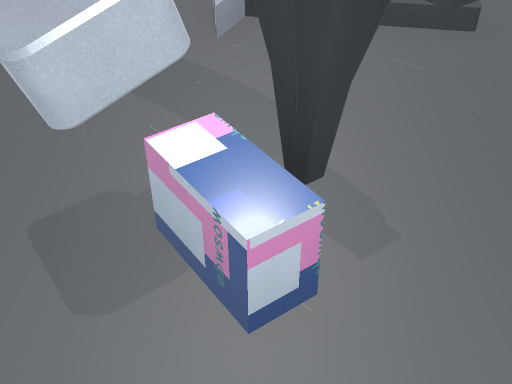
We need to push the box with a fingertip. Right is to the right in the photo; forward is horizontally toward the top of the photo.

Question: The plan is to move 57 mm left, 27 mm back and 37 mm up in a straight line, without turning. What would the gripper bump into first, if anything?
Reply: The box
